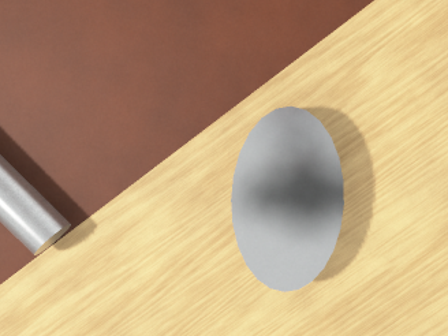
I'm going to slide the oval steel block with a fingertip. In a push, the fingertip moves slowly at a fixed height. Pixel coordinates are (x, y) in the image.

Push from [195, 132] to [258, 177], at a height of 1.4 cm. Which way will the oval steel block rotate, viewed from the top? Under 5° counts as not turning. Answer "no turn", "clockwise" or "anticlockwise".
no turn
